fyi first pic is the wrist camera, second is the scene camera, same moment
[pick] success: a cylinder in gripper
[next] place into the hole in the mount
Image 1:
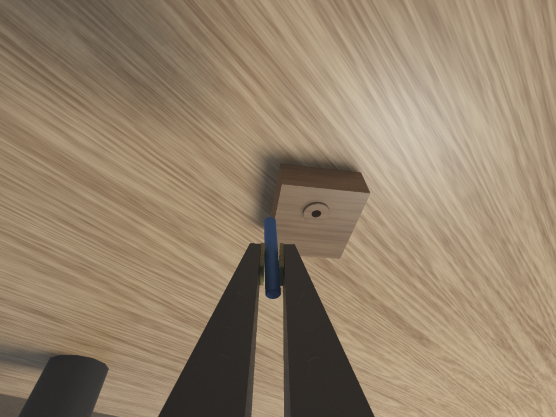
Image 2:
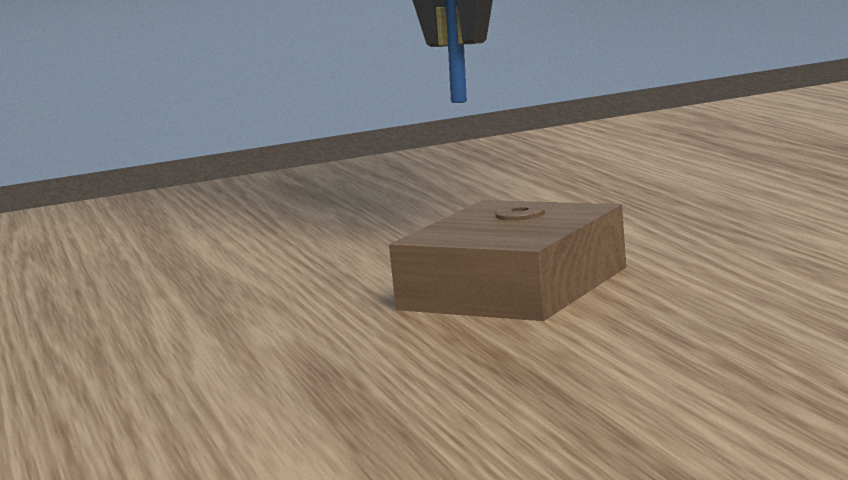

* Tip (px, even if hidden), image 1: (269, 221)
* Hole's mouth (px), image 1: (316, 213)
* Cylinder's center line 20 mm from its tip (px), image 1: (271, 250)
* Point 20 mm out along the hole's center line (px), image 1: (320, 236)
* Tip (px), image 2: (458, 102)
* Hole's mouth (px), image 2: (519, 209)
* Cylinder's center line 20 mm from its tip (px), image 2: (456, 47)
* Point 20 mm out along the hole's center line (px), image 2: (514, 153)
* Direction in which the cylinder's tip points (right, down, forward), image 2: [0.05, 0.98, 0.17]
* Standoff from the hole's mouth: 34.1 mm
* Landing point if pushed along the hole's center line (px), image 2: (467, 192)
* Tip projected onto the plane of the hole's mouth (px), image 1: (269, 180)

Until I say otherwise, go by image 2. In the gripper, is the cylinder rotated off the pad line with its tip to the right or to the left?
Left

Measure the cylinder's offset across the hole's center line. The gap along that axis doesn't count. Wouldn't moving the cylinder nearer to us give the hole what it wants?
Yes

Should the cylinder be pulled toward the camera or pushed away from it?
pulled

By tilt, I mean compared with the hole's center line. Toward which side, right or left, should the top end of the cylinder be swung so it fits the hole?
left

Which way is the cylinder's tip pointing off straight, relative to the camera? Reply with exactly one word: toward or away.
toward

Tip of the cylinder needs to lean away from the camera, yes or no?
Yes

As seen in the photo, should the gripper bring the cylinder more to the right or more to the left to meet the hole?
It should bring it more to the right.

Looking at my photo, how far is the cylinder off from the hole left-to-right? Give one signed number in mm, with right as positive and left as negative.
-18.3 mm

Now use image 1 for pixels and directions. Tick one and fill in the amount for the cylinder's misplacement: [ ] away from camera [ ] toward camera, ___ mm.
Toward camera, 31.2 mm

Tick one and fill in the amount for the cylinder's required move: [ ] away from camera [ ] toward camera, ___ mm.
Away from camera, 31.2 mm
